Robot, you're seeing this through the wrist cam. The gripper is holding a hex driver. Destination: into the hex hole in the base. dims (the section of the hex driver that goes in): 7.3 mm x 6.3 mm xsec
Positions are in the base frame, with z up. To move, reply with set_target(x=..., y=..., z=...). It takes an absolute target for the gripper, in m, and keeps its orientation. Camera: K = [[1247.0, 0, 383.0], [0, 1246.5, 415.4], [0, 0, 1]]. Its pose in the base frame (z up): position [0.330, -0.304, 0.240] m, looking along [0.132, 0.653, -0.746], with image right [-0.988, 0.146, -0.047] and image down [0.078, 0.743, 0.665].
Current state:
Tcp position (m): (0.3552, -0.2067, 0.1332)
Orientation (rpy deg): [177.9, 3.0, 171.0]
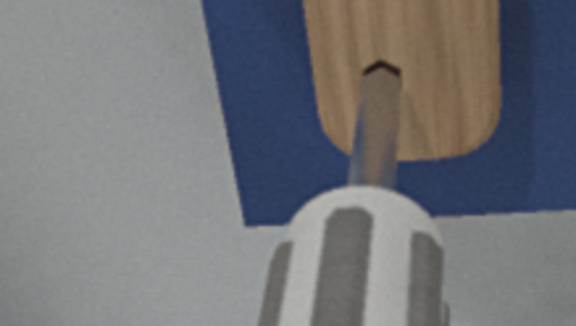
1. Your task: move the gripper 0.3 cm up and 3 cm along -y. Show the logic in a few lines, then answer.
Now at (0.3552, -0.2067, 0.1332)
Move by (0.0000, -0.0300, 0.0030)
x: 0.3552 + 0.0000 = 0.3552
y: -0.2067 - 0.0300 = -0.2367
z: 0.1332 + 0.0030 = 0.1362
So: set_target(x=0.3552, y=-0.2367, z=0.1362)
